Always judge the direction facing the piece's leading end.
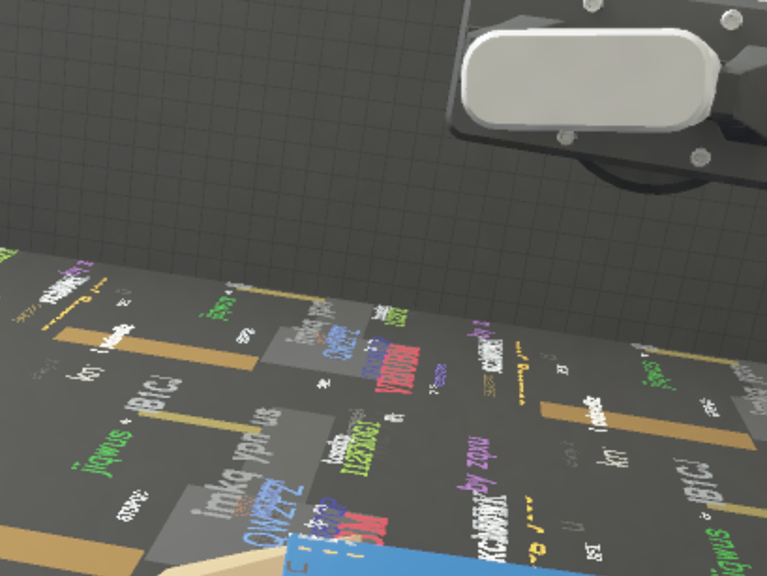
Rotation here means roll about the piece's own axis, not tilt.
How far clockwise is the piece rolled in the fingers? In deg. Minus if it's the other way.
-8

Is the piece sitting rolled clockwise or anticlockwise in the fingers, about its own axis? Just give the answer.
Anticlockwise
